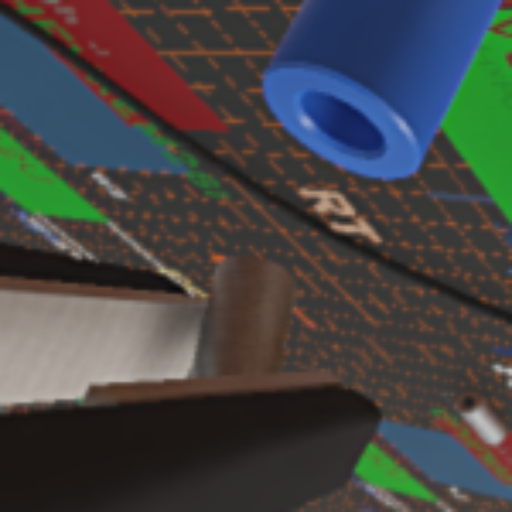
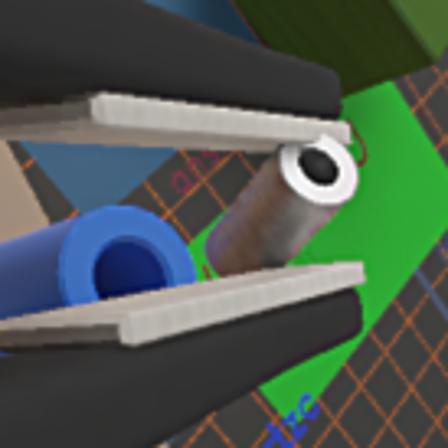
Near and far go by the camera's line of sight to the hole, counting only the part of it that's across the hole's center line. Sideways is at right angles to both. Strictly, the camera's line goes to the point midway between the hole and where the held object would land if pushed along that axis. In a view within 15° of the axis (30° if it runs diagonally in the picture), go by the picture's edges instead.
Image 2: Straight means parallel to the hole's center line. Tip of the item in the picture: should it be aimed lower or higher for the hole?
higher

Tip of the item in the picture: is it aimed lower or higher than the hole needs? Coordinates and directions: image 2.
lower

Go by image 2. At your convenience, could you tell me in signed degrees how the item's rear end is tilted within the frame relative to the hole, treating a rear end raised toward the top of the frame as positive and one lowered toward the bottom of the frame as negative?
+18°

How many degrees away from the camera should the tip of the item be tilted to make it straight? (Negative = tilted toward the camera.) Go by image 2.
-10°

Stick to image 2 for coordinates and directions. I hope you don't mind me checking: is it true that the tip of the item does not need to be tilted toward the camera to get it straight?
No

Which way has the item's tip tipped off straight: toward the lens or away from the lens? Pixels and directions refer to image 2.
Away from the lens, by 10°.
